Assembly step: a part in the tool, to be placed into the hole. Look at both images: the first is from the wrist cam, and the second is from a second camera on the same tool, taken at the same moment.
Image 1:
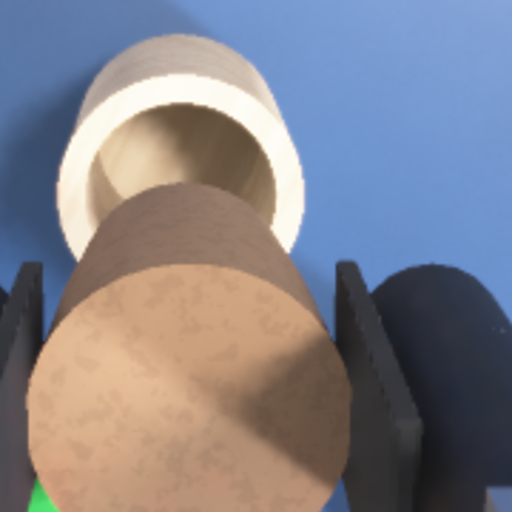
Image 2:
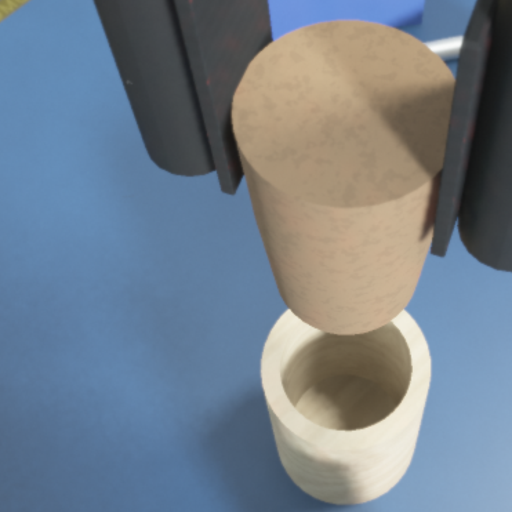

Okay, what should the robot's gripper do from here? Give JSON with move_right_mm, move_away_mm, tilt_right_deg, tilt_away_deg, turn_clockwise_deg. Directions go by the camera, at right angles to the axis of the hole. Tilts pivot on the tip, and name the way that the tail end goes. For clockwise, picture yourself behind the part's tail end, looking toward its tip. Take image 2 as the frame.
{"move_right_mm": -0.1, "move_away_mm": -0.1, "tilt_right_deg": 0, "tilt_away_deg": 0, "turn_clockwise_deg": 0}
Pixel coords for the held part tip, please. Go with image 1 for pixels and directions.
[183, 284]
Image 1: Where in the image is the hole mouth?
[180, 198]
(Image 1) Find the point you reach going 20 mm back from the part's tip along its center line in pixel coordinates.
[186, 345]
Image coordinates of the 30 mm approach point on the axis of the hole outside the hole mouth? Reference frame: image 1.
[182, 259]
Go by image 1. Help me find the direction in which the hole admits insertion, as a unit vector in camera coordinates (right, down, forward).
[0.02, -0.30, 0.95]
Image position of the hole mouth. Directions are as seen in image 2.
[346, 365]
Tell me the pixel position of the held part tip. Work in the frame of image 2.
[346, 267]
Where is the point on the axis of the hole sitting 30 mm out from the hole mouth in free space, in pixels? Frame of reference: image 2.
[346, 296]
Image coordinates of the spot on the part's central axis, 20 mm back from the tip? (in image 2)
[347, 196]
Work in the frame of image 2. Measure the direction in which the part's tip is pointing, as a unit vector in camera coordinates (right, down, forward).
[-0.01, 0.51, 0.86]
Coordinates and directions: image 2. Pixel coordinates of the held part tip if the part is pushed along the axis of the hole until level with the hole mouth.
[346, 364]
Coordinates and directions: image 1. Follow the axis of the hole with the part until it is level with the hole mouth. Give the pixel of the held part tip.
[180, 197]
